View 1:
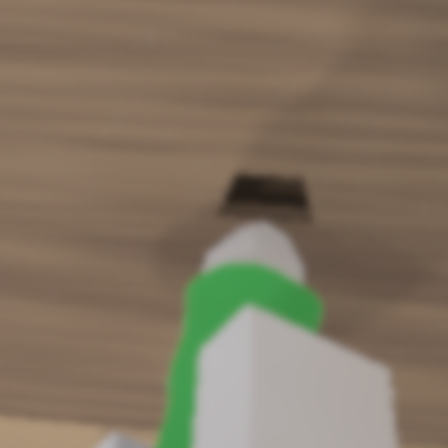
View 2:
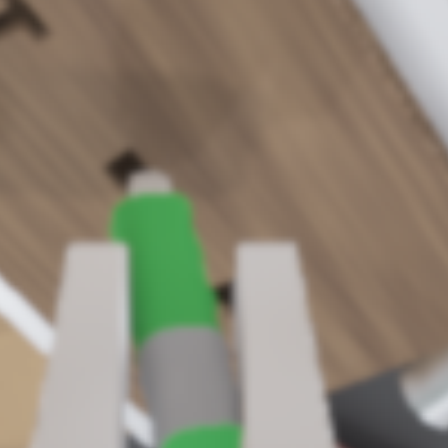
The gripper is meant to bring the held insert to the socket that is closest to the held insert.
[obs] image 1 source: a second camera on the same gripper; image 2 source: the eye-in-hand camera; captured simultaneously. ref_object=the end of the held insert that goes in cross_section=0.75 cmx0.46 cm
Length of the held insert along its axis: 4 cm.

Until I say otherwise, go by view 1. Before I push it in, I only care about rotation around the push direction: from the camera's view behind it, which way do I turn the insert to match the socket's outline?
Counterclockwise

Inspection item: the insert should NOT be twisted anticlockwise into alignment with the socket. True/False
False

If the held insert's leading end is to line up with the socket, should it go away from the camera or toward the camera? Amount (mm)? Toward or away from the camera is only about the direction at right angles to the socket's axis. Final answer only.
Toward, 1.8 mm

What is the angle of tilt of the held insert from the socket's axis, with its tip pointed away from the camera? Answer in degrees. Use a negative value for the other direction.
-8

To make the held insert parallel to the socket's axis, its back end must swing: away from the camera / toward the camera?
Toward
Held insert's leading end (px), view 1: (266, 234)
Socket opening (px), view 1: (267, 198)
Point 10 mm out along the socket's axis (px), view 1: (263, 288)
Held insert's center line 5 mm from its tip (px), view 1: (257, 284)
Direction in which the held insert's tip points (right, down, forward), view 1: [0.12, -0.72, 0.68]
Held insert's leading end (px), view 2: (141, 182)
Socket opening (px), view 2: (130, 174)
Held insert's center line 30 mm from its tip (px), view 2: (186, 377)
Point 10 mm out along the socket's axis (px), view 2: (127, 232)
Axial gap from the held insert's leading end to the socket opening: 2.4 mm
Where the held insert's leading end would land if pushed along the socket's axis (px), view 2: (142, 168)
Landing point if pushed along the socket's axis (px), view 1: (266, 214)
